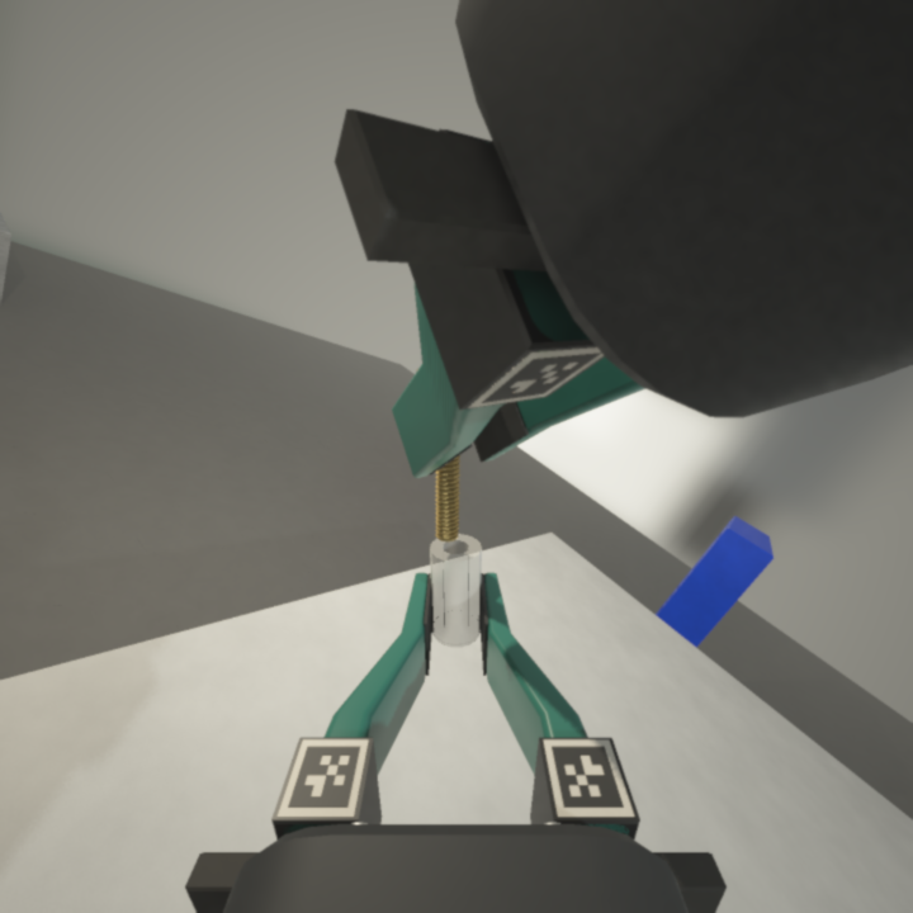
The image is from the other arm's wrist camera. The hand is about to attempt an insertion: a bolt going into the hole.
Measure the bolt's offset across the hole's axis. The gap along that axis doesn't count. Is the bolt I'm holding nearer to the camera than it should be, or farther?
It's nearer than it should be.

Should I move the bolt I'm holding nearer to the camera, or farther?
I should move it farther.

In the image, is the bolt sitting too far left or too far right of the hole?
Left
